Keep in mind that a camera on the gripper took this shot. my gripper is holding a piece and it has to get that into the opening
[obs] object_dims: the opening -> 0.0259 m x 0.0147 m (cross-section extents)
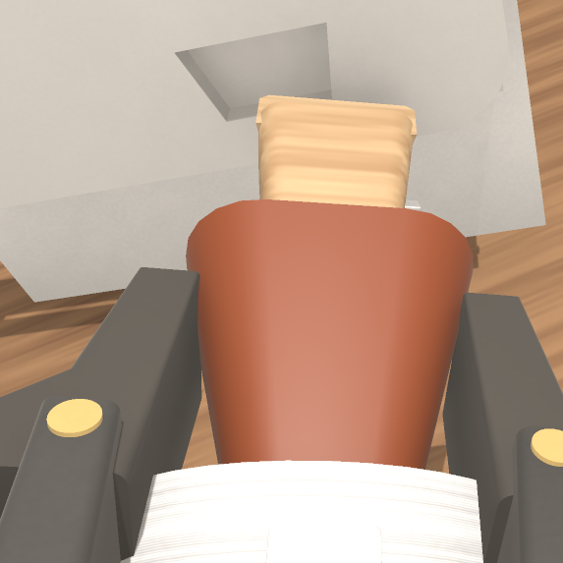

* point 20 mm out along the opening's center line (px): [247, 150]
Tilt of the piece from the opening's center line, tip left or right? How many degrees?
left, 2°
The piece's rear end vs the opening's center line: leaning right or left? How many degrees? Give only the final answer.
right, 2°
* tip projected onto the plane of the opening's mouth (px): [336, 122]
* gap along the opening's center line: 3.0 mm
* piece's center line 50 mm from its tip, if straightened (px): [310, 365]
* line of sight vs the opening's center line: 34°
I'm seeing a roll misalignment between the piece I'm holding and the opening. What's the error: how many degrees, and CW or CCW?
19° CW
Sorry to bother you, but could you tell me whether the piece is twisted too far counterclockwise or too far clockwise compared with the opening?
Clockwise
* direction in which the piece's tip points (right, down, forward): [-0.04, -0.70, 0.72]
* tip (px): [335, 132]
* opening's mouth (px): [264, 76]
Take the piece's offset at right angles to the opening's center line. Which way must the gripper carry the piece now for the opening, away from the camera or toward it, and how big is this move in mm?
Toward the camera, 6.4 mm.
